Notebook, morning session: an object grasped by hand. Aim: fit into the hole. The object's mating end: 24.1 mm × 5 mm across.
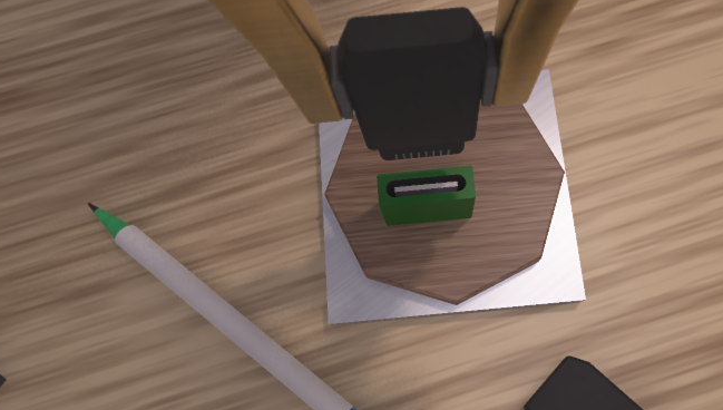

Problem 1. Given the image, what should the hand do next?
Move the object 5.9 mm toward the camera. Then slide it straight in.
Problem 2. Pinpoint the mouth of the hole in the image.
[426, 185]
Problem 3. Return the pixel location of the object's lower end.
[422, 149]
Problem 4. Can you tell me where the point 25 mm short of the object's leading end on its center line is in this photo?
[417, 105]
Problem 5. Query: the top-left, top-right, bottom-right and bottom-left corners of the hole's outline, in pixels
[385, 181], [464, 173], [466, 190], [387, 198]
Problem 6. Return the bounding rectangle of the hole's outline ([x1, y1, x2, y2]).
[385, 173, 466, 198]
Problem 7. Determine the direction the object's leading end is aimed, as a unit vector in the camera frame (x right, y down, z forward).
[0.02, 0.23, 0.97]
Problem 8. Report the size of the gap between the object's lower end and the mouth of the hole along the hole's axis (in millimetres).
13.5
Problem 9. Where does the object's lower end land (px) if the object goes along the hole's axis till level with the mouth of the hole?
[423, 167]
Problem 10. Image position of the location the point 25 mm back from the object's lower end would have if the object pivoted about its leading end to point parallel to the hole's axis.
[418, 105]
